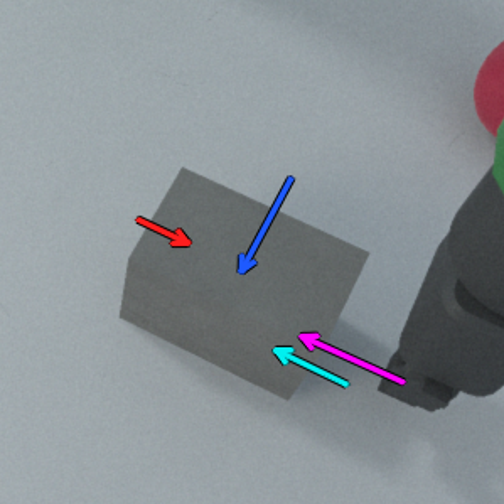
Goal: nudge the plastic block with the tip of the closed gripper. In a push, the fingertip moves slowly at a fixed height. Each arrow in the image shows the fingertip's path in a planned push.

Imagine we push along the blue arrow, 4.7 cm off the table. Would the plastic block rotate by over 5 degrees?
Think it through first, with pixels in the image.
The push goes from (290, 178) to (241, 270).
In the image, it goes mostly down.
The center of mass is at (236, 287). Projected to the push's height, it's at (240, 276).
The push's line passes through the center of mass.
Pushing down, through the center of mass, slides it with almost no turn.
Answer: No.
